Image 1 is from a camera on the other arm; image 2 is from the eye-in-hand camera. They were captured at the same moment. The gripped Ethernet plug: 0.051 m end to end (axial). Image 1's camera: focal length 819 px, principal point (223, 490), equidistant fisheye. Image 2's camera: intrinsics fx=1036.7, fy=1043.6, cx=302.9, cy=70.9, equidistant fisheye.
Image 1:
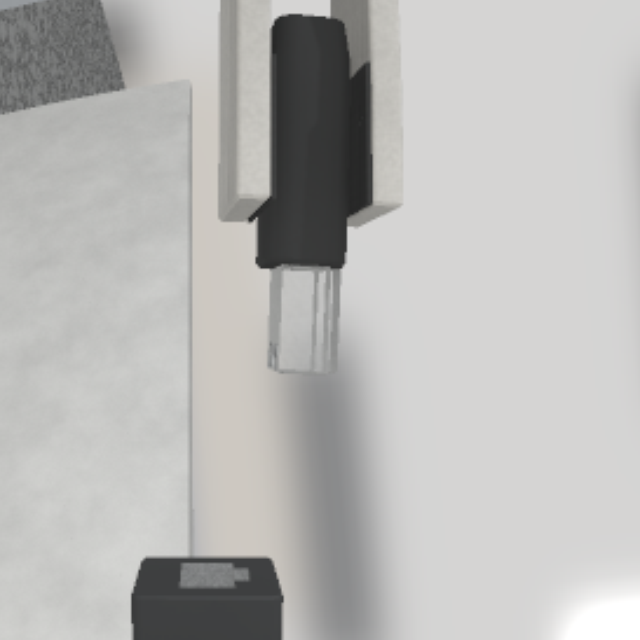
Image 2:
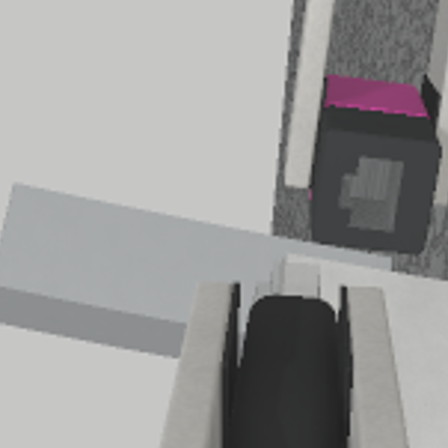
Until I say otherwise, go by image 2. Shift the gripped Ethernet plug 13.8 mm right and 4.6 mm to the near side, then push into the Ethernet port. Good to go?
Not yet. Turn the gripped Ethernet plug 3.8° clockwise, as seen from its rear end. Then make that move, and guide it straight in.
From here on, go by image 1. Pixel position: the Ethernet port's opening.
(207, 574)
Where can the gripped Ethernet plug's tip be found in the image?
(295, 371)
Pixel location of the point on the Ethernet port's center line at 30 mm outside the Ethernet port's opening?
(207, 357)
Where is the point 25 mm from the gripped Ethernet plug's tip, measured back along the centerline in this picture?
(301, 198)
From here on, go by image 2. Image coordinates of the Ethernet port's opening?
(376, 194)
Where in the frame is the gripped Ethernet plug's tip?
(294, 299)
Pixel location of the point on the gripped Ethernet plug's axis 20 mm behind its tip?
(289, 364)
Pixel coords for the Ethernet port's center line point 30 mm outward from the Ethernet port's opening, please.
(390, 268)
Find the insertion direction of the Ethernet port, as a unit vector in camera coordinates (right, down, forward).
[0.00, -0.23, 0.97]
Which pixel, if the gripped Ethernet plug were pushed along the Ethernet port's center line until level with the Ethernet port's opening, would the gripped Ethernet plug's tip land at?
(295, 227)
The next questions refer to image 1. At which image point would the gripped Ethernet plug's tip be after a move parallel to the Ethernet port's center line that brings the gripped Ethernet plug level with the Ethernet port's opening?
(291, 560)
